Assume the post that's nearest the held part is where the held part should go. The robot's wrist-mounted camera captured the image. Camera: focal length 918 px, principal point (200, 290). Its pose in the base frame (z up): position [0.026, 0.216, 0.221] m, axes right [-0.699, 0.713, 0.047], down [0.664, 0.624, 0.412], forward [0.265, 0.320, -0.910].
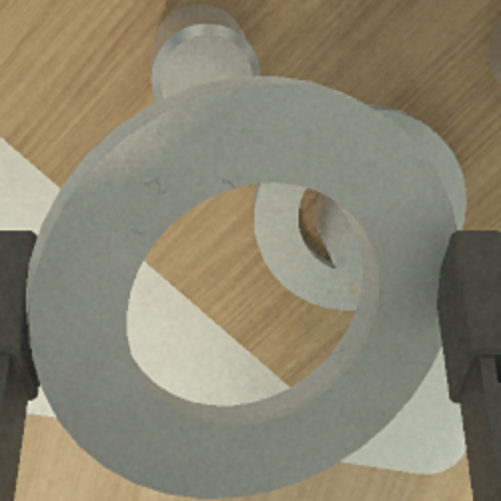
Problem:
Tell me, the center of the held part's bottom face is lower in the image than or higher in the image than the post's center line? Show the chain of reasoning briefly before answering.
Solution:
Leading end at (244, 294), post at (206, 82)
Gap along the axis ≈ 90.6 mm
Pushed straight on, it lands at (207, 125)
Its miss has a component of 43.7 px down in the image
Scale that way ≈ 4.49 px/mm
Offset = 43.7 / 4.49 = 9.7 mm
Answer: lower

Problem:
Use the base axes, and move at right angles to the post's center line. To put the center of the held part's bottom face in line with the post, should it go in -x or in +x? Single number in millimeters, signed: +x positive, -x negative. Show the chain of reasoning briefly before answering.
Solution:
Move right ≈ -0.2 mm, along [-0.70, 0.71, 0.00]
Move down in the image ≈ -9.7 mm, along [0.71, 0.70, 0.00]
x: -0.2 × -0.7 + -9.7 × 0.71 = -6.7 mm
Answer: -6.7

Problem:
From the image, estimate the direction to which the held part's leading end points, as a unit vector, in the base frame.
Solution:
[0.16, -0.16, -0.97]

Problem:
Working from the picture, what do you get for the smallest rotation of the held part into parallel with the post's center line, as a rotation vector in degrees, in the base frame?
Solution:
[9, 9, 0]

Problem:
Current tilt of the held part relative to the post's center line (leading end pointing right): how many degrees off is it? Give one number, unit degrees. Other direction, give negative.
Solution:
-13

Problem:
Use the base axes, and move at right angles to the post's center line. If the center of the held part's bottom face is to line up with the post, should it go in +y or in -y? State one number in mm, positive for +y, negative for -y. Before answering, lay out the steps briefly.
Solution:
Move right ≈ -0.2 mm, along [-0.70, 0.71, 0.00]
Move down in the image ≈ -9.7 mm, along [0.71, 0.70, 0.00]
y: -0.2 × 0.71 + -9.7 × 0.7 = -6.9 mm
Answer: -6.9

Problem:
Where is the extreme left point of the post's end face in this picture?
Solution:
(160, 82)

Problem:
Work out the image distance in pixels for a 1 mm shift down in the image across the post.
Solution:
4.6

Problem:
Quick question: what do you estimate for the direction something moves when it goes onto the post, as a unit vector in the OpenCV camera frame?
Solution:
[-0.05, -0.41, 0.91]

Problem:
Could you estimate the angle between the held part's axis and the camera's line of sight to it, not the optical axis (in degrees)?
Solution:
30°

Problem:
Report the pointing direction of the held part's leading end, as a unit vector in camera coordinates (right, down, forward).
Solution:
[-0.27, -0.40, 0.88]

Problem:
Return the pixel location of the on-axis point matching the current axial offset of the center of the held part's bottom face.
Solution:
(244, 225)

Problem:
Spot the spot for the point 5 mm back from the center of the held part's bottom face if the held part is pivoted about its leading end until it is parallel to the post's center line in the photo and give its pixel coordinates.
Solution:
(248, 310)
